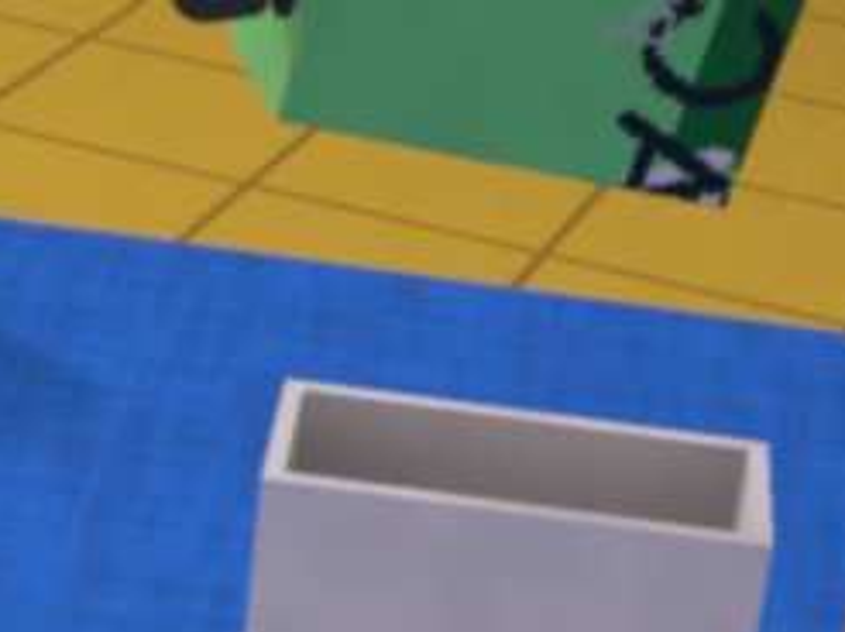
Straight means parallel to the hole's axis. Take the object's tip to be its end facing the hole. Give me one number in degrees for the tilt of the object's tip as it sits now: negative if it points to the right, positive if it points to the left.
+11°

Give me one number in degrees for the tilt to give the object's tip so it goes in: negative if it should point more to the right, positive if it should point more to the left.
-11°

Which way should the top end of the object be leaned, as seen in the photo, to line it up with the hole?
Left

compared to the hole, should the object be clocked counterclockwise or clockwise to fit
clockwise

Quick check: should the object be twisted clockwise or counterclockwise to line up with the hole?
clockwise

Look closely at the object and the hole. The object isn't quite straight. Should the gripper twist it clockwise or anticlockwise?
clockwise

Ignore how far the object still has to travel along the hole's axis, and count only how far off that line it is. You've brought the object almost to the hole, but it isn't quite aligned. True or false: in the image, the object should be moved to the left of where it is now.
False

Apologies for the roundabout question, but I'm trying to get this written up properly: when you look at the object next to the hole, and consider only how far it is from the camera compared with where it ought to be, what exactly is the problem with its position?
It's too close to the camera

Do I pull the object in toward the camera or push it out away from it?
Push it out away from the camera, 3 mm.
